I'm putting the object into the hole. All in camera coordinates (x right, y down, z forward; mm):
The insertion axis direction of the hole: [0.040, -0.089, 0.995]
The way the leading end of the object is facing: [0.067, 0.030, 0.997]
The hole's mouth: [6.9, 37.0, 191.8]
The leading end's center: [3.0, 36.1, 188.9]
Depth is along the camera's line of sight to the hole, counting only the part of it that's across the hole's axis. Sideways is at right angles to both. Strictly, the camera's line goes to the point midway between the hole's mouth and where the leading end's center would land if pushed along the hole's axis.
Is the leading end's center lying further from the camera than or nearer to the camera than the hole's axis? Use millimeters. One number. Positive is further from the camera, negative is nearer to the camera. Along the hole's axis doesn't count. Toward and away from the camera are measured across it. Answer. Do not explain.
-0.9

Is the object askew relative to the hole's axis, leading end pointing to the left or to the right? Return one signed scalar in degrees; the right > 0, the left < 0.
+2

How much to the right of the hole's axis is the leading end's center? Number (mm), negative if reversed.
-3.8

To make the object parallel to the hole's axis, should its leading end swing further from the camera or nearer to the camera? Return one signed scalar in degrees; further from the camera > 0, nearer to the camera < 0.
-7
